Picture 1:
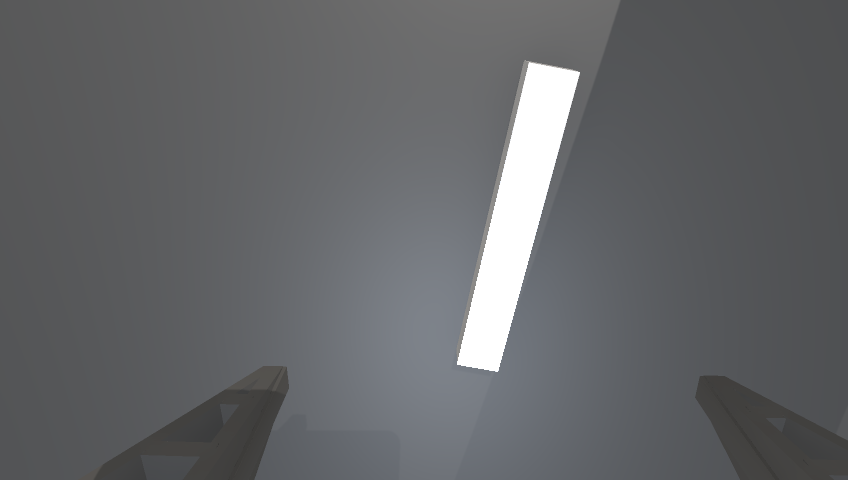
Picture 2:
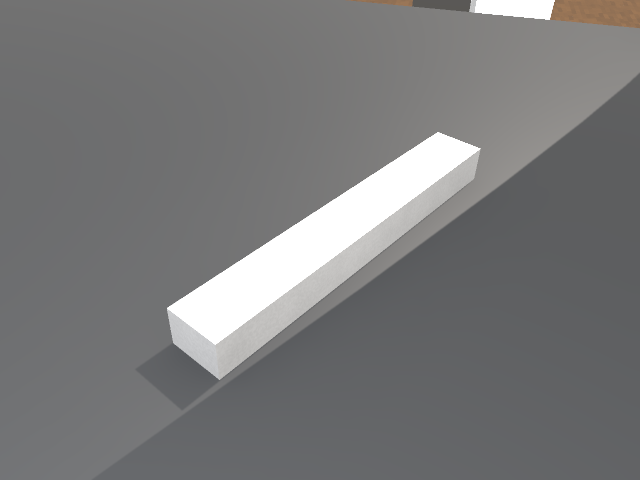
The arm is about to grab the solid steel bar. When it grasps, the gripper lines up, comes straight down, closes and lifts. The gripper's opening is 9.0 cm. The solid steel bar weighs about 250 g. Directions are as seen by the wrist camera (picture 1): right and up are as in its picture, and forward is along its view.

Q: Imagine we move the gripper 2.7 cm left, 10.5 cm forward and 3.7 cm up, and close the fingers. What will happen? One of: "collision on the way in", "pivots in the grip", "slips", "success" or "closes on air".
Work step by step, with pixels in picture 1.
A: Open fingertips: (287, 225) and (502, 227)
Their height above the table: 0.7 cm
Way in: a finger hits the solid steel bar at (504, 239).
Answer: collision on the way in

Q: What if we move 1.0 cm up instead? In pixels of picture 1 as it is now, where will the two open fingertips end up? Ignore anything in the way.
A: (288, 331) and (697, 339)

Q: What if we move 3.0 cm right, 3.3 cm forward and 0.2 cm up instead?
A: (423, 341) and (745, 348)

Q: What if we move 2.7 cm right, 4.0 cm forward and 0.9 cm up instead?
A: (411, 313) and (717, 319)
